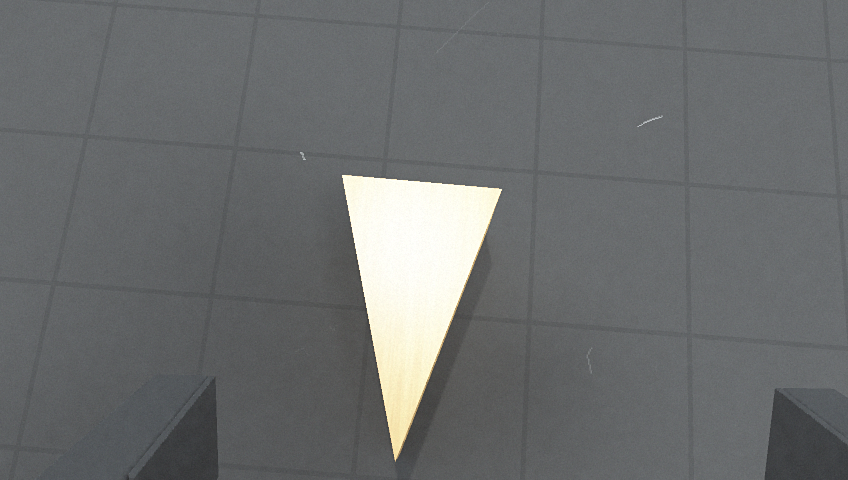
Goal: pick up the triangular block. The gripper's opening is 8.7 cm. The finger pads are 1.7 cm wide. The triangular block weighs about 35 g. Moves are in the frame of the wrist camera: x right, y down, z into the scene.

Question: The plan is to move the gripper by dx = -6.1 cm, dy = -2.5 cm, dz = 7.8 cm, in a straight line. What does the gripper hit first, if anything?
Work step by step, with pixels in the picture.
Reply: Path of the gripper's tip: [493, 432] to [237, 260]
Height above the table: 9.6 cm to 2.7 cm
After 7.8 cm, a finger hits the triangular block at [457, 301].
Answer: The triangular block
